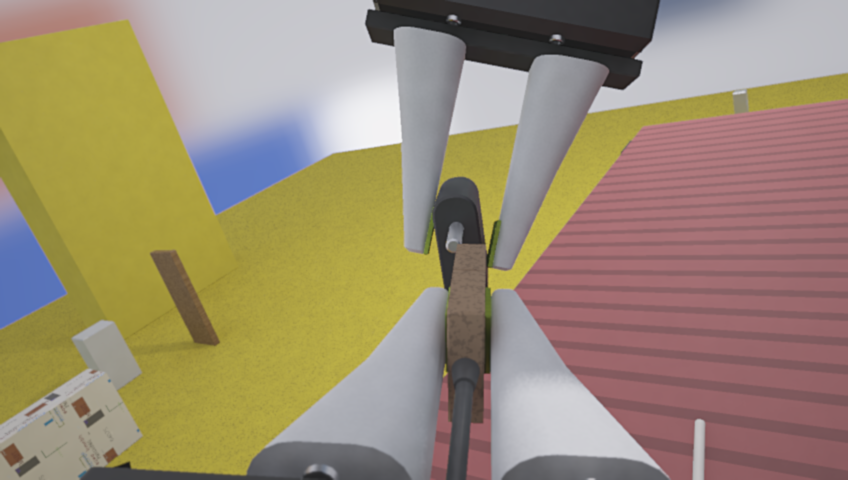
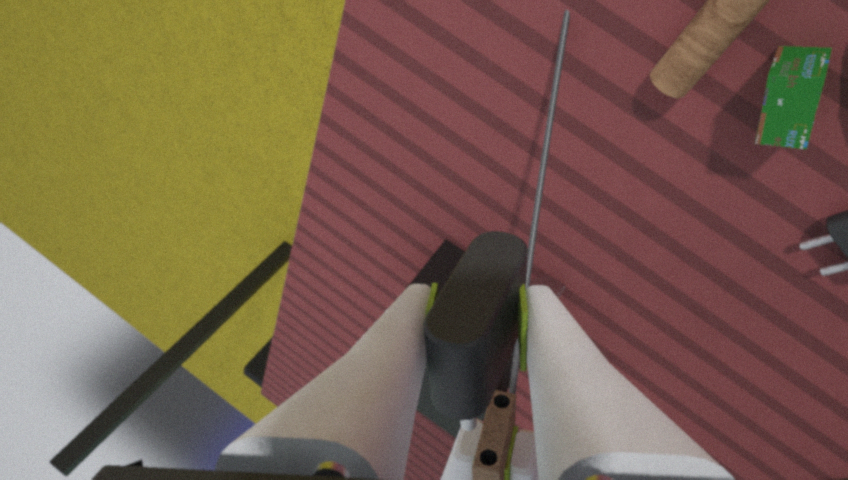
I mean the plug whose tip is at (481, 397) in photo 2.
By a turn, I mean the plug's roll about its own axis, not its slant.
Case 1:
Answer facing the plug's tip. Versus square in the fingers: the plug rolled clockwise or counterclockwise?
Counterclockwise
